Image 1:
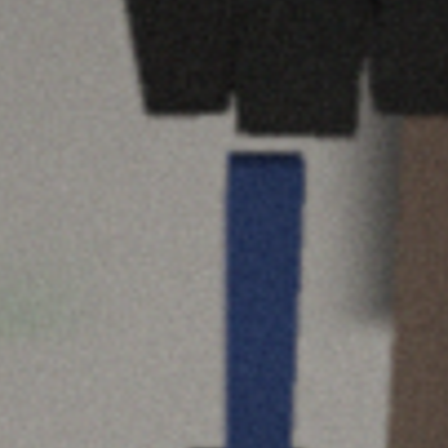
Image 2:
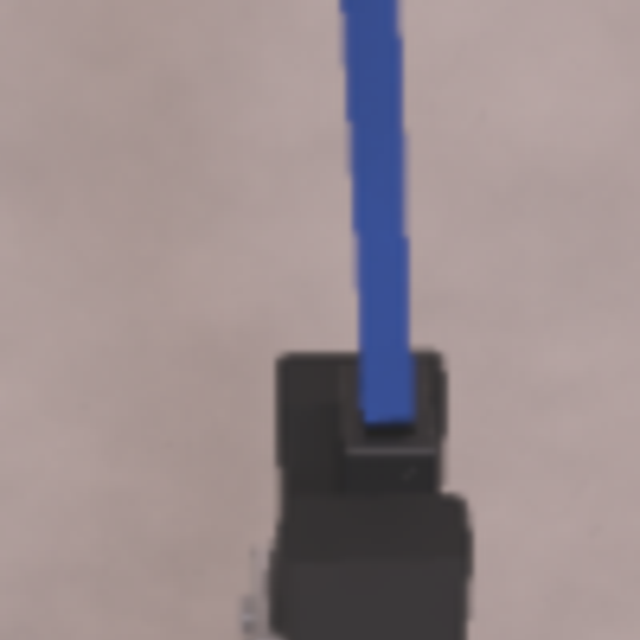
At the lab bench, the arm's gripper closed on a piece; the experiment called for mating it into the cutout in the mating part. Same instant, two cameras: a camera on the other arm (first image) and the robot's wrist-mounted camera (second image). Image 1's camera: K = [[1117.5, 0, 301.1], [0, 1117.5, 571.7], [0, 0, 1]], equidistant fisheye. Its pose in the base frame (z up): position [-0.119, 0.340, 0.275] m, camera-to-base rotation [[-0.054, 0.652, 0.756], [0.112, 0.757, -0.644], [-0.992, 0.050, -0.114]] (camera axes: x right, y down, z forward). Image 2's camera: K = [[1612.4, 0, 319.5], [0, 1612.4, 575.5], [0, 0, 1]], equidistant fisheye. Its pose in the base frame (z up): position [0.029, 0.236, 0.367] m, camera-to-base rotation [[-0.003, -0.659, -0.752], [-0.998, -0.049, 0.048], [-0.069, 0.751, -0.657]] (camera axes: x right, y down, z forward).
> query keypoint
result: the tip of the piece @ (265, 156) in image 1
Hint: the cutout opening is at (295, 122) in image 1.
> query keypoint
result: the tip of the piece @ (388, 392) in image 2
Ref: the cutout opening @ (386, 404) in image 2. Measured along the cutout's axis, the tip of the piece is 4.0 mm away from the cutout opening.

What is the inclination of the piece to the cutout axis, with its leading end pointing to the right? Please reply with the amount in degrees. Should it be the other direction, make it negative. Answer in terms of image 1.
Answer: -0.1
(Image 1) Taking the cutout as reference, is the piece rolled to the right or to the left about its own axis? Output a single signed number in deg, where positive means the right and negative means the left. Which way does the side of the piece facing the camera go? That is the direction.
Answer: 3.9
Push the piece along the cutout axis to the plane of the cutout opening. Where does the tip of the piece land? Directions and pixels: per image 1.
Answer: (266, 121)
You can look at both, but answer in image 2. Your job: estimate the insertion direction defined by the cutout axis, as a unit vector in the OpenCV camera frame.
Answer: [0.00, 0.67, 0.75]
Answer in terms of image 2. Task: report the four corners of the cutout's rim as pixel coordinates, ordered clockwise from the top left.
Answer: (358, 373), (407, 372), (415, 436), (364, 438)
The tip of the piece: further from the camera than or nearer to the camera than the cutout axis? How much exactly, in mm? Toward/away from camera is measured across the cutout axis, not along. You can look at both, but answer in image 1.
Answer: 0.2 mm nearer
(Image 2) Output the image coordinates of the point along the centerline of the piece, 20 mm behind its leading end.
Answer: (380, 201)
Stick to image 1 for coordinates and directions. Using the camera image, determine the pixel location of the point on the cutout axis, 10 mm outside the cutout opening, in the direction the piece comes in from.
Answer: (291, 205)
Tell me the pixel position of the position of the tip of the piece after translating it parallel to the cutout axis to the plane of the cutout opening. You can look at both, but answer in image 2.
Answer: (387, 426)
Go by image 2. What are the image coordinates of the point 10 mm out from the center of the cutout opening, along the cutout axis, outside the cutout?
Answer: (389, 317)
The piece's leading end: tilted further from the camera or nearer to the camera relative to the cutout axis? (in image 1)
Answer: Further
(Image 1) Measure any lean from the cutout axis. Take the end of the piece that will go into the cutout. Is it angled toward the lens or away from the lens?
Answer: Away from the lens
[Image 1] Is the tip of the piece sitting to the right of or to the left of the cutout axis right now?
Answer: Left
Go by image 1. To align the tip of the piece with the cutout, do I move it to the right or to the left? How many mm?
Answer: 2.9 mm right
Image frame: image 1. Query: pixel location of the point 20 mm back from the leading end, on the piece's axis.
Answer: (261, 317)
